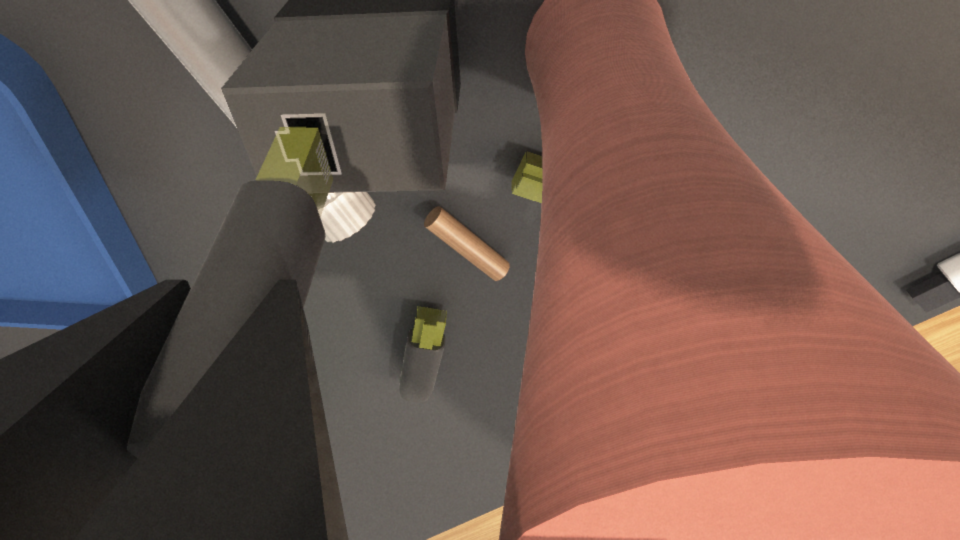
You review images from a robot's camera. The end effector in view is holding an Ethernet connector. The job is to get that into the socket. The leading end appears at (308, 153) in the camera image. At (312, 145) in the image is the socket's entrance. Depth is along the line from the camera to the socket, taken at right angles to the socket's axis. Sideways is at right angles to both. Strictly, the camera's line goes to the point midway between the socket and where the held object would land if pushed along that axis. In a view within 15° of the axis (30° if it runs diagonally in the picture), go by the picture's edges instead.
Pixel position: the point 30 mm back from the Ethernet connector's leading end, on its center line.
(255, 289)
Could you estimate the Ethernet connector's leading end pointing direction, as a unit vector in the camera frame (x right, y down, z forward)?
[0.06, -0.79, 0.62]
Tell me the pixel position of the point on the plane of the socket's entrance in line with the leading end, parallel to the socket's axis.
(319, 129)
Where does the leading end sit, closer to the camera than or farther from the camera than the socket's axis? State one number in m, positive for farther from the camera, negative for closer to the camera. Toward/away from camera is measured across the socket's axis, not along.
-0.0042
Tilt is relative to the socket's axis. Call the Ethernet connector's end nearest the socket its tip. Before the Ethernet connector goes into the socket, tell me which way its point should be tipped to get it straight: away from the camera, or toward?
Away
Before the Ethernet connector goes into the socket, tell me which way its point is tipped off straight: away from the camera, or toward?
Toward
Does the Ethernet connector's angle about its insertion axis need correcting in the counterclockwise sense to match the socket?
Yes.
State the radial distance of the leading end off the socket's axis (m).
0.0042 m
